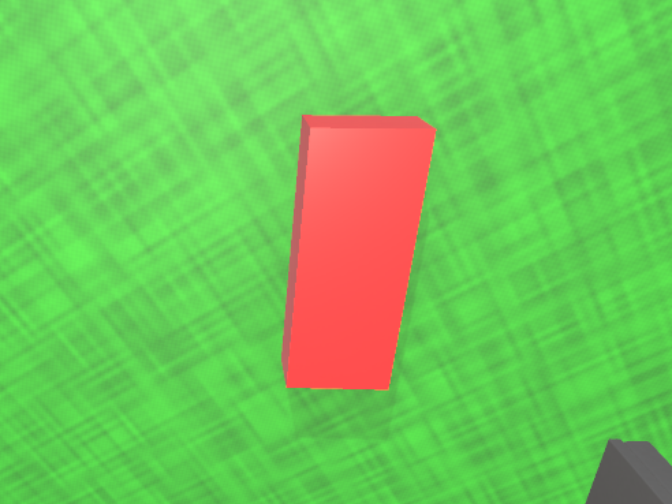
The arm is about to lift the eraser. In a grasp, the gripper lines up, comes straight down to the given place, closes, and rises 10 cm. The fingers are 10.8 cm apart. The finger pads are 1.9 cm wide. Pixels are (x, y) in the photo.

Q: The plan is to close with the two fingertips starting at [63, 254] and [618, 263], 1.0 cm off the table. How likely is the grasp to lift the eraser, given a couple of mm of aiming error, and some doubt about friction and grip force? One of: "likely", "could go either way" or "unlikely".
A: could go either way
